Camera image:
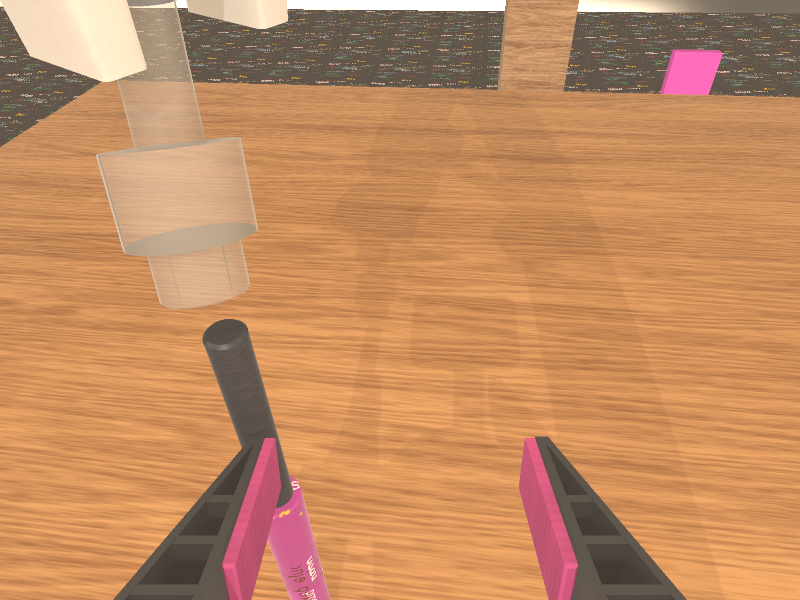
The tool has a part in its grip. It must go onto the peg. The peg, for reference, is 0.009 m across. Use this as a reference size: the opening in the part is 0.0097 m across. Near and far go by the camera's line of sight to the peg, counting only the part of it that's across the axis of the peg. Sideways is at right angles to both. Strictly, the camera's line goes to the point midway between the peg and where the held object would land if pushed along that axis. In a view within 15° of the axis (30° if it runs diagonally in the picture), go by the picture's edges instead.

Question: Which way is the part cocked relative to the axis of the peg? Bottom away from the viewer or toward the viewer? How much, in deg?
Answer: Toward, 20 degrees

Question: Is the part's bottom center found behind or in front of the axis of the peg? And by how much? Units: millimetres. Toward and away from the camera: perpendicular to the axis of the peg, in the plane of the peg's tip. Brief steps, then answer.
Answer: Bottom at (206, 293), peg at (224, 331)
Gap along the axis ≈ 9.5 mm
Pushed straight on, it lands at (218, 329)
Its miss has a component of 4.2 px away from the viewer
Scale that way ≈ 3.25 px/mm
Offset = 4.2 / 3.25 = 1.3 mm
=> Behind, 1.3 mm

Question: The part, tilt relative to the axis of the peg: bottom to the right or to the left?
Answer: Left
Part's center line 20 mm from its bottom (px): (181, 187)
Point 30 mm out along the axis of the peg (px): (182, 200)
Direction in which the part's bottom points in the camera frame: [0.10, 0.93, 0.35]
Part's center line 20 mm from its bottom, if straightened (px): (175, 201)
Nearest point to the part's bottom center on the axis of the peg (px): (212, 295)
